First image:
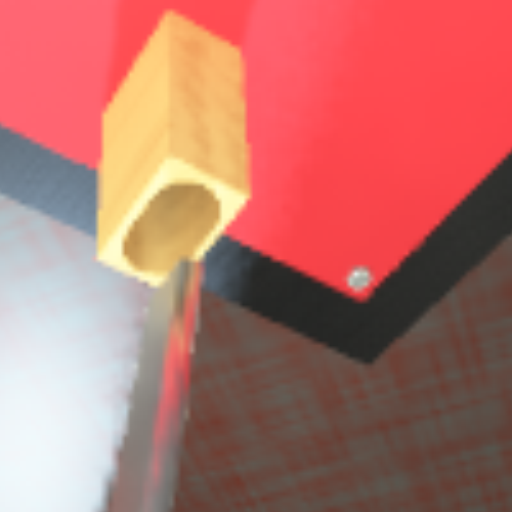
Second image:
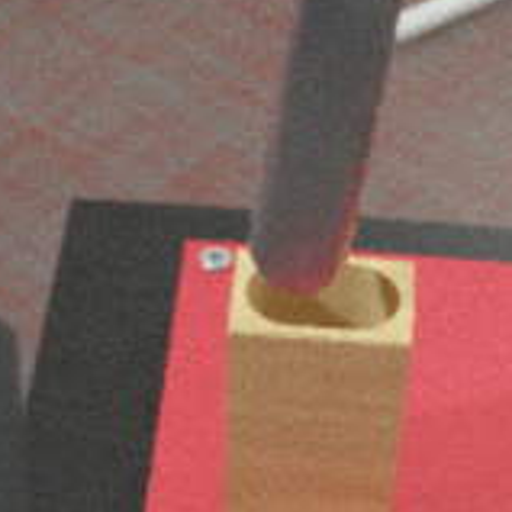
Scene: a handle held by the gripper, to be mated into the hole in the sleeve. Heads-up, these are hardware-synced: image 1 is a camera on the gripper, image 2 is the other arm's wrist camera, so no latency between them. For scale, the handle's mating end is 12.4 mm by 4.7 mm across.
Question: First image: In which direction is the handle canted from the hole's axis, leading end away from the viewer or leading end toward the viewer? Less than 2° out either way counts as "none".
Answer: Away
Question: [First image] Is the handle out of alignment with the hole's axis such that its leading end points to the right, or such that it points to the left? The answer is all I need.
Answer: Right
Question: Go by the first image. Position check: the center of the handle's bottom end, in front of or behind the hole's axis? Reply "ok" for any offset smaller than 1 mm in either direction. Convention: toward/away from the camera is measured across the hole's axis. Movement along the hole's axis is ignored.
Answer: Behind
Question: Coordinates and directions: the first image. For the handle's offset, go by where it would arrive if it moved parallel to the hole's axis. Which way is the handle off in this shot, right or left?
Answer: It's off to the right.
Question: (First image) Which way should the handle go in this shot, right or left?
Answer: It should go left.
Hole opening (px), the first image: [170, 230]
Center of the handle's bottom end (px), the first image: [177, 275]
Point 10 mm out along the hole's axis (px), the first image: [170, 270]
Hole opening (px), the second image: [323, 294]
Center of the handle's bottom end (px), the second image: [291, 285]
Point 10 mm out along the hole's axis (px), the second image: [327, 236]
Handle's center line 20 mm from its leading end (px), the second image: [318, 146]
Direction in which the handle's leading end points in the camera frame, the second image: [-0.12, 0.76, 0.63]
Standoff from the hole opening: 5 mm
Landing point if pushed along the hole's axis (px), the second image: [289, 313]
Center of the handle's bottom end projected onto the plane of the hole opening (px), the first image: [177, 256]
